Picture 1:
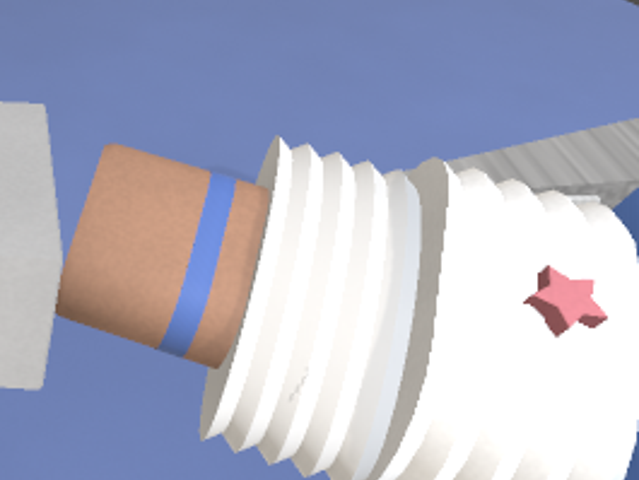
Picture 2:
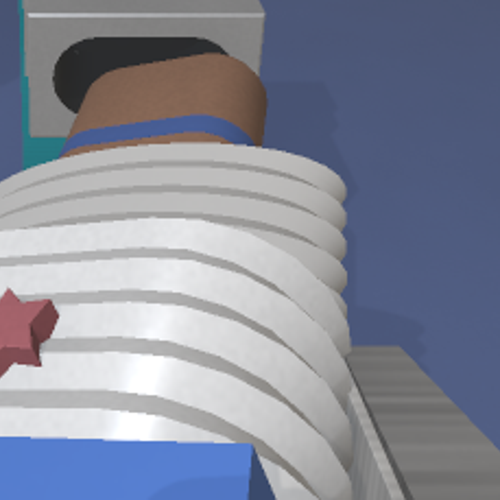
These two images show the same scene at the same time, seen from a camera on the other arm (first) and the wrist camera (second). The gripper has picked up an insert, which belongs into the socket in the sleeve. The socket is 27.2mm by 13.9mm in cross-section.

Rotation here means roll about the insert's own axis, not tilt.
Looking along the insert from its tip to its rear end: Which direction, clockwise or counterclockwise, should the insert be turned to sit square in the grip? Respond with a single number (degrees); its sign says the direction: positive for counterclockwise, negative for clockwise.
22
